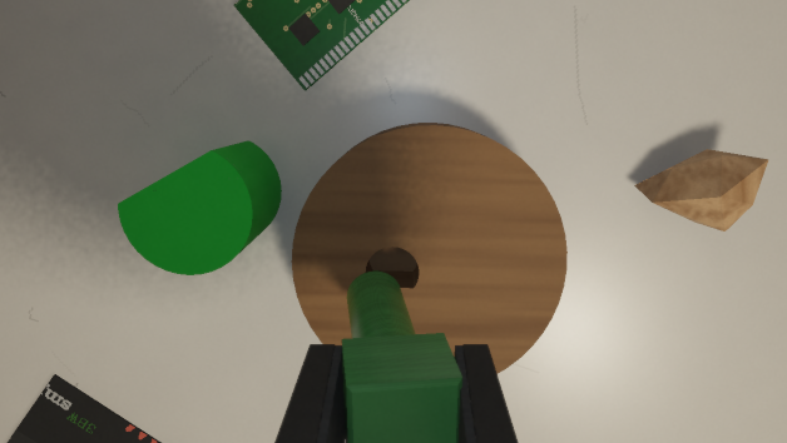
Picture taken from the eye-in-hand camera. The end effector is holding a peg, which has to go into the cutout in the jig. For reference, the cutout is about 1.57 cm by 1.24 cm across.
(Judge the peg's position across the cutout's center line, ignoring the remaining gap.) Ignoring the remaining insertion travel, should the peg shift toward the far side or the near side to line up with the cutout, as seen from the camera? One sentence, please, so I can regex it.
It should shift toward the near side.
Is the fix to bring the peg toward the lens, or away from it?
Toward the lens, 5.1 mm.
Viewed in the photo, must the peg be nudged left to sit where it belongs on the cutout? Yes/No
No
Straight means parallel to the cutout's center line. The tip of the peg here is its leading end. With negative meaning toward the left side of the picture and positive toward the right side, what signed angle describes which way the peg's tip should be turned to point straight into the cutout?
+9°
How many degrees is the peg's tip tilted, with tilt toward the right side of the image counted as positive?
-9°
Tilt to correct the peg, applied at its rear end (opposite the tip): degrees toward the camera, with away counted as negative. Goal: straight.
6°
